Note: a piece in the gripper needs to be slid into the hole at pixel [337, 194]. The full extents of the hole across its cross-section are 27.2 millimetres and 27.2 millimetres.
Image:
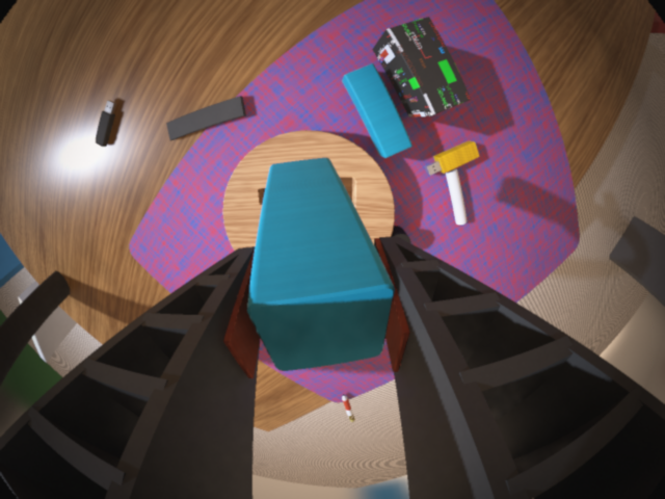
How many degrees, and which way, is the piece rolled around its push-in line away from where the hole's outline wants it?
4° counterclockwise.
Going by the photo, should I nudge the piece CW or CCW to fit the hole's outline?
Nudge it 4° CW.
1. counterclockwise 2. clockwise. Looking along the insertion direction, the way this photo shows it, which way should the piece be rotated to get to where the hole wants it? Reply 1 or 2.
2
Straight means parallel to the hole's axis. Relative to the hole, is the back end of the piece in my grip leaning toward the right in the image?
Yes
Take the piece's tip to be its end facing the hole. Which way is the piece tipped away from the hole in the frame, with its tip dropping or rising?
rising
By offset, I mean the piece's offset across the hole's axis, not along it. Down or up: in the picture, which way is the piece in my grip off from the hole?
up
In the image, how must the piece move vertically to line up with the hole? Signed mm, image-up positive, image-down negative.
-27 mm
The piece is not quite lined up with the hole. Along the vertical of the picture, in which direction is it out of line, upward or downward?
Upward
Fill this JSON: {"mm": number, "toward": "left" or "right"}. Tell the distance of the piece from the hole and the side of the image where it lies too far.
{"mm": 19, "toward": "left"}
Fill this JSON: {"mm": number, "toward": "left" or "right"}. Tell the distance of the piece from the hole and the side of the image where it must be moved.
{"mm": 19, "toward": "right"}
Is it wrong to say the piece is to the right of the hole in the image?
Yes
